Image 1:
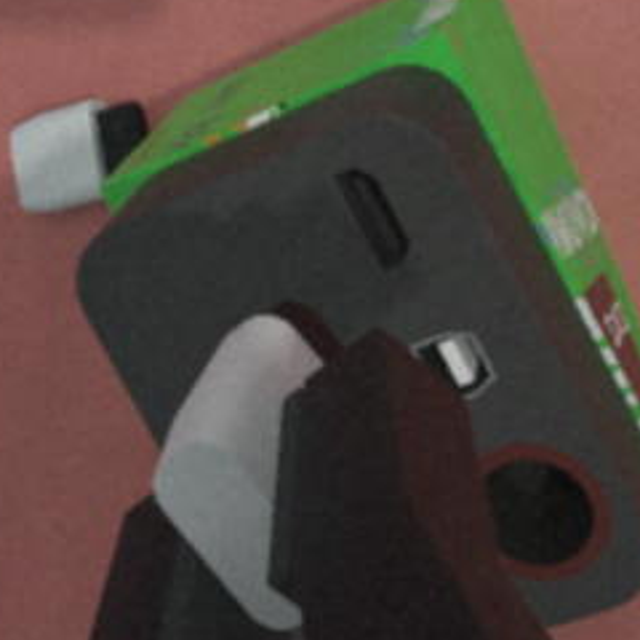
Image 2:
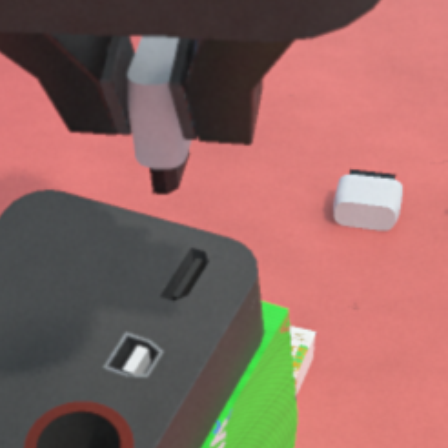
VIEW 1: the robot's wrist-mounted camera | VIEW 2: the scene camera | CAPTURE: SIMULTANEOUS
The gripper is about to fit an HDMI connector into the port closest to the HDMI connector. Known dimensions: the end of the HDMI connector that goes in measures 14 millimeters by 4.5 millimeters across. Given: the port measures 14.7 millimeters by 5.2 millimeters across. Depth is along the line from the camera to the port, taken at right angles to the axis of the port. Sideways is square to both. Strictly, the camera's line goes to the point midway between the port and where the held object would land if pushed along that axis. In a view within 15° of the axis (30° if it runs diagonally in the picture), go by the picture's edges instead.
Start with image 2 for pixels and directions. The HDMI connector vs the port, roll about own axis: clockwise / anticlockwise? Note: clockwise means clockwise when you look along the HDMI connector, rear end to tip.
anticlockwise

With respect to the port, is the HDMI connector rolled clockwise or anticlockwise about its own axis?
anticlockwise

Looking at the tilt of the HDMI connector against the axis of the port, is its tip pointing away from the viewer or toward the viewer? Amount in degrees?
1° toward

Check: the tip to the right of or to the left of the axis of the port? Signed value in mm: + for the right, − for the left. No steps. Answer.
0.5

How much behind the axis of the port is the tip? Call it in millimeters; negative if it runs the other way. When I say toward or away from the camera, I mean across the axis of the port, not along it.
-0.6

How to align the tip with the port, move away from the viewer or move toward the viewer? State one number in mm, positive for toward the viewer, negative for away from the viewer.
-0.6
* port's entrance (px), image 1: x=375, y=216
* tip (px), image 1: x=325, y=350
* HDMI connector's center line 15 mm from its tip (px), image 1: x=285, y=437
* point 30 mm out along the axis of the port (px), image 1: x=320, y=347
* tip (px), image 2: x=172, y=171
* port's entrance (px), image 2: x=187, y=275
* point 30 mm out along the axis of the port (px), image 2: x=170, y=172
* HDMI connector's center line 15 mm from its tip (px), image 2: x=165, y=111
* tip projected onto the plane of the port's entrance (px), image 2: x=189, y=276
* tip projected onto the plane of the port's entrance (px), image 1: x=380, y=216
